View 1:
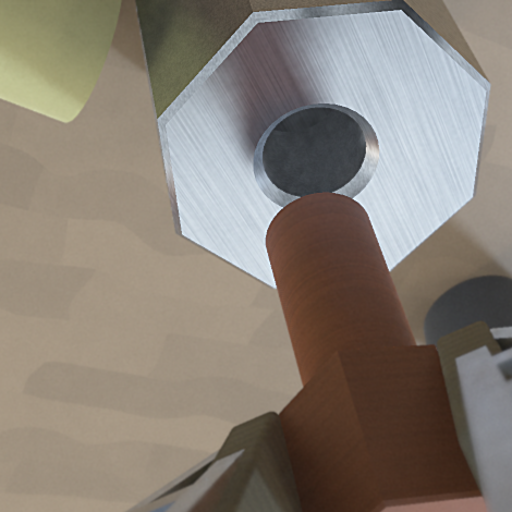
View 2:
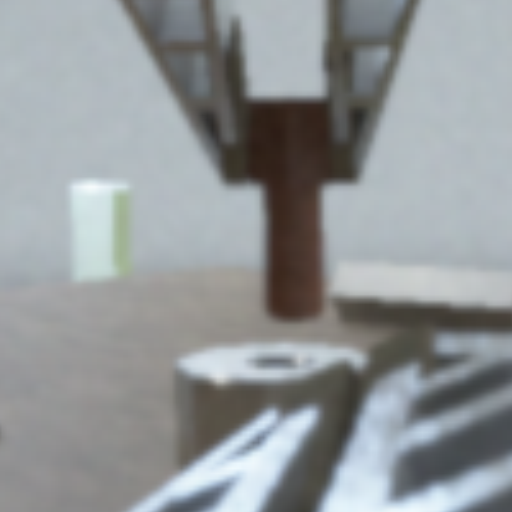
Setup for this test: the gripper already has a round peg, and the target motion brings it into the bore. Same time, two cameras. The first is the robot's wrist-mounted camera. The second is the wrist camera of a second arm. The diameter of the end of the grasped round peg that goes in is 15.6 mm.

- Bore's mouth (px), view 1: (317, 160)
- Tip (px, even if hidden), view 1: (316, 229)
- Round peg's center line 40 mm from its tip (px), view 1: (383, 438)
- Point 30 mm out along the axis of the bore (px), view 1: (363, 295)
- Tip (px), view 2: (294, 318)
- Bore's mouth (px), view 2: (280, 361)
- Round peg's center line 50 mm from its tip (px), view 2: (291, 123)
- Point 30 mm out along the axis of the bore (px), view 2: (277, 244)
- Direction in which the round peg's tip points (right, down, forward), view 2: [0.00, 0.98, 0.21]
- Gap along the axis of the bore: 10.7 mm
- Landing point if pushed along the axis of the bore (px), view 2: (295, 359)
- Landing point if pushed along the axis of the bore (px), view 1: (302, 184)
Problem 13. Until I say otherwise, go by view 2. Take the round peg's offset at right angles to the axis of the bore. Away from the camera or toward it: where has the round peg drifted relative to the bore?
Away from it
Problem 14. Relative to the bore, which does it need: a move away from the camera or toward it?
toward
